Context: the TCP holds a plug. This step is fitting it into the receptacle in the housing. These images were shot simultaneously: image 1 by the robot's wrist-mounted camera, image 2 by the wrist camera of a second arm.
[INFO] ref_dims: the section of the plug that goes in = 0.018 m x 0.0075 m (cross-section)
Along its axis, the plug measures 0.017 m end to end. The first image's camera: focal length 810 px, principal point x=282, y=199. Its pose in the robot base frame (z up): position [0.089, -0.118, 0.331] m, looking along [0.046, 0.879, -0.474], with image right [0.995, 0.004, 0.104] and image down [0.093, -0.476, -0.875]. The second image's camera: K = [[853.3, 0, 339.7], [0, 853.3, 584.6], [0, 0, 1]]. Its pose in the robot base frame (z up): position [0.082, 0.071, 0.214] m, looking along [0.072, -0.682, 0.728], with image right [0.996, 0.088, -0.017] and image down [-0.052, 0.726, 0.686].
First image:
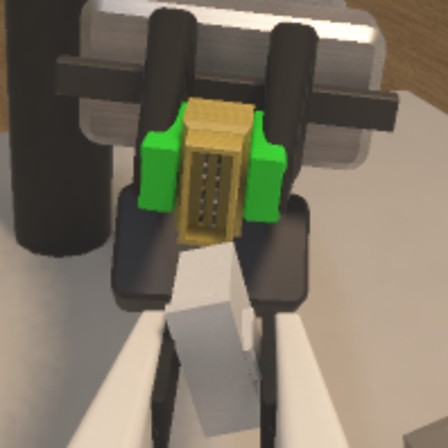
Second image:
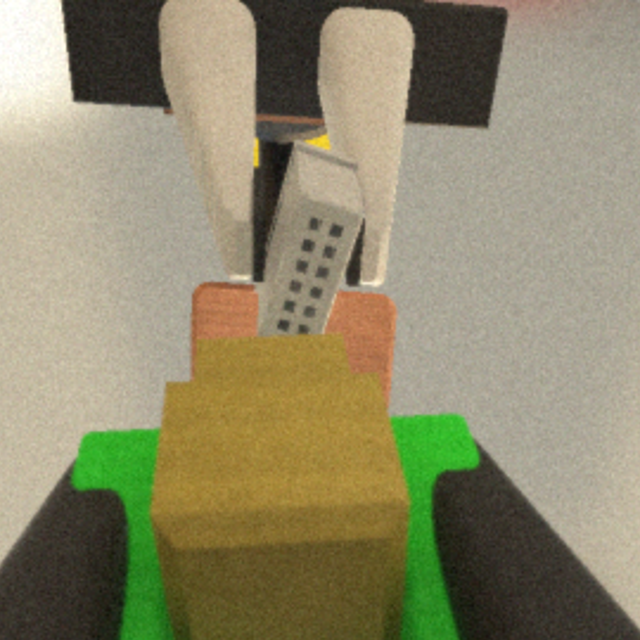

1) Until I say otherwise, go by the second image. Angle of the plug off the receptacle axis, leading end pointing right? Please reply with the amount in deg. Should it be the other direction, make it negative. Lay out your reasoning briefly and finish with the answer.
Leading end at x=308, y=279
10 mm back along its center line: x=305, y=246
If it were straight, that would be at x=304, y=246
The difference has a component of 1.6 px right
At about 7.98 px/mm, that's 1.6 / 7.98 = 0.2 mm
Its tail end leans asin(0.2 / 10) = 1° that way, so its leading end points left
So: -1

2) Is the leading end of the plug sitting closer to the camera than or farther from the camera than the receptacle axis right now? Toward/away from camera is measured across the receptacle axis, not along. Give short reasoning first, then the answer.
Leading end at x=308, y=279, receptacle at x=277, y=454
Gap along the axis ≈ 39.3 mm
Pushed straight in, it lands at x=338, y=475
Its miss has a component of 27.1 px farther from the camera
Scale that way ≈ 10.12 px/mm
Offset = 27.1 / 10.12 = 2.7 mm
So: farther

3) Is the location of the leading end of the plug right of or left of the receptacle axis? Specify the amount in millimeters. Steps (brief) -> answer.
Leading end at x=308, y=279, receptacle at x=277, y=454
Gap along the axis ≈ 39.3 mm
Pushed straight in, it lands at x=338, y=475
Its miss has a component of 57.9 px right
Scale that way ≈ 12.2 px/mm
Offset = 57.9 / 12.2 = 4.7 mm
So: right, 4.7 mm

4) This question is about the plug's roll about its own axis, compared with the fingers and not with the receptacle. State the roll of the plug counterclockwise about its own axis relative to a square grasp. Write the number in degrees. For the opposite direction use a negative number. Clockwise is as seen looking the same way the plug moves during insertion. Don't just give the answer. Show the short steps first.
Across its leading end, its midline runs from x=278, y=270 to x=339, y=288
Square in the fingers, that would run from x=276, y=278 to x=340, y=281
So it's rolled about 14° counterclockwise
So: 14

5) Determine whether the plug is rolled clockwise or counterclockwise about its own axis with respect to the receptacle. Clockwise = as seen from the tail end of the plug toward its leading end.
counterclockwise
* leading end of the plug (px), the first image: x=222, y=300
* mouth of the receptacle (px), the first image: x=208, y=198
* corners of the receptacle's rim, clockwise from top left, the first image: x=191, y=151, x=233, y=155, x=225, y=243, x=184, y=239
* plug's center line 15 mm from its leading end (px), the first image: x=217, y=362
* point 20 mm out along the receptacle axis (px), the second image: x=270, y=339
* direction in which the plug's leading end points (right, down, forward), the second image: [0.07, 0.68, -0.73]
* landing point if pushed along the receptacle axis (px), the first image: x=235, y=189

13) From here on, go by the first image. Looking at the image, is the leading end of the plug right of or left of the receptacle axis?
right

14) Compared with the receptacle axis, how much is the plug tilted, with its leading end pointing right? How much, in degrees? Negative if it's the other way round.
-1
